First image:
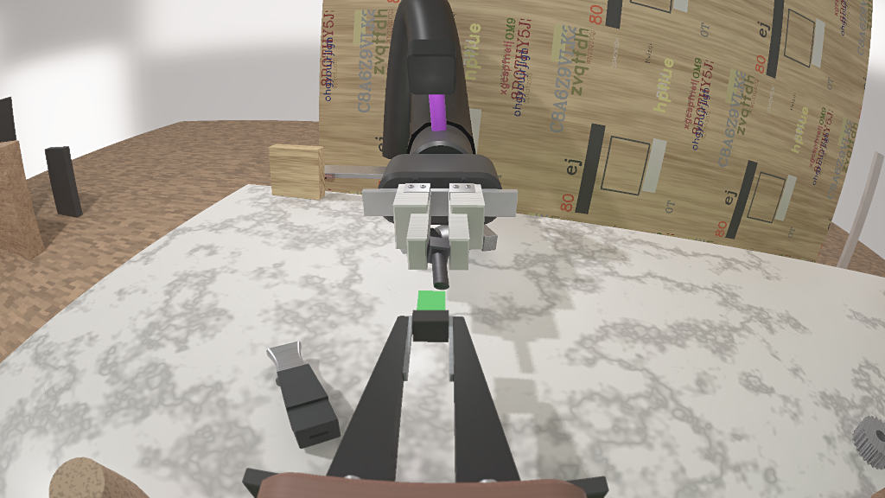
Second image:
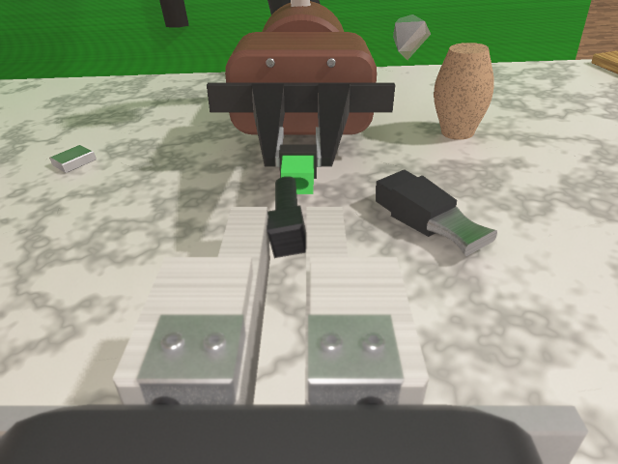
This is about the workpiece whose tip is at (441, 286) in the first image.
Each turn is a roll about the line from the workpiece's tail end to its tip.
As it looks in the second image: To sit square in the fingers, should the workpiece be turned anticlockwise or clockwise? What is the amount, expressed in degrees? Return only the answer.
clockwise, 10°

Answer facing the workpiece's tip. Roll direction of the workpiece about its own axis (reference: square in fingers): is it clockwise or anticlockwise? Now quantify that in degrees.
clockwise, 10°
